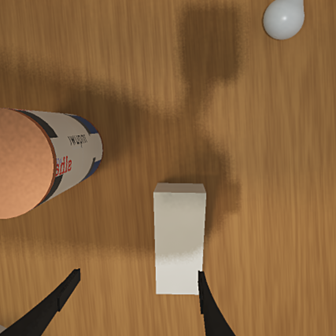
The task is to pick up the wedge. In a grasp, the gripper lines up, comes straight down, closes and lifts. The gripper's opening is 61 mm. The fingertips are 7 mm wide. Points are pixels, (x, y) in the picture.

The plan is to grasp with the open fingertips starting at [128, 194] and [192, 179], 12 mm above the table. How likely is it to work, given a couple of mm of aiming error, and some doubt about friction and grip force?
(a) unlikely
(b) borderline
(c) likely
a
